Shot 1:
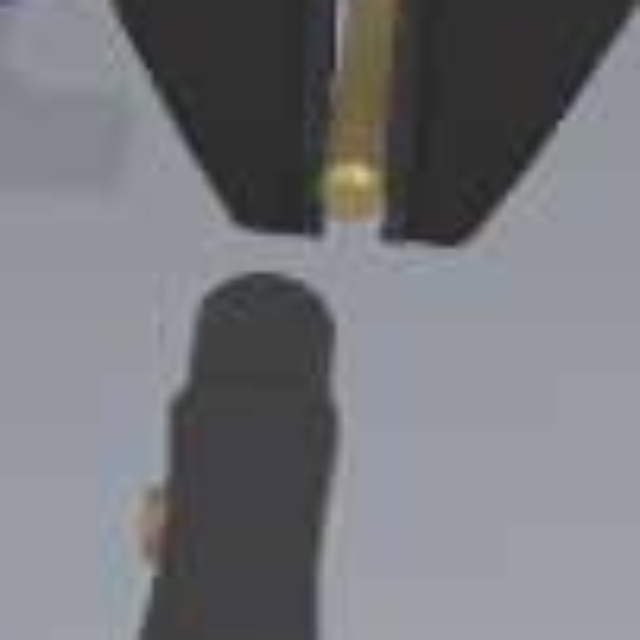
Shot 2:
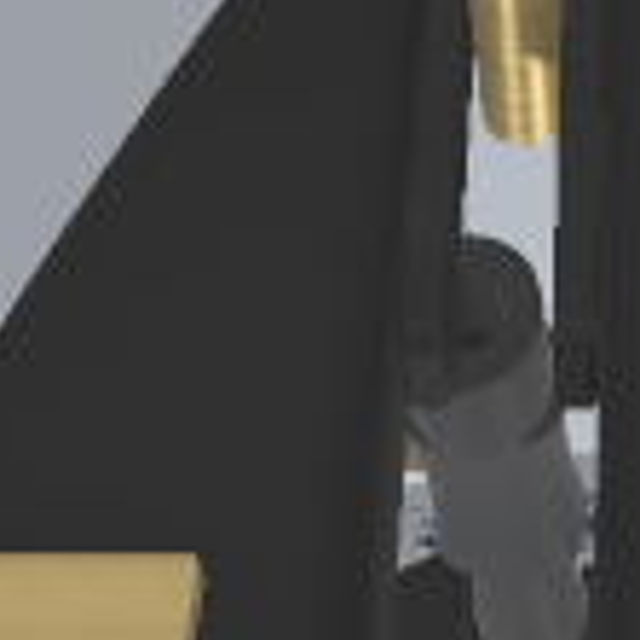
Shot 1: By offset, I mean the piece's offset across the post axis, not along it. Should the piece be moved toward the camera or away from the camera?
away from the camera

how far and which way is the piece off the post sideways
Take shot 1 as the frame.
5.4 mm left

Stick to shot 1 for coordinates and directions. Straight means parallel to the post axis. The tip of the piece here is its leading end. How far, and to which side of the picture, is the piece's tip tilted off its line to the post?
2° to the left

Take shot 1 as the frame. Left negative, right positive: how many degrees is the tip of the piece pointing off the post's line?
-2°

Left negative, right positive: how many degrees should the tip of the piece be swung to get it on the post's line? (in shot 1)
2°

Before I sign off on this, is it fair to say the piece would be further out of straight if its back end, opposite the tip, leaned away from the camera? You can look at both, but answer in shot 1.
Yes

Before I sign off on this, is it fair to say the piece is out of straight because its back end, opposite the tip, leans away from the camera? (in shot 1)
Yes
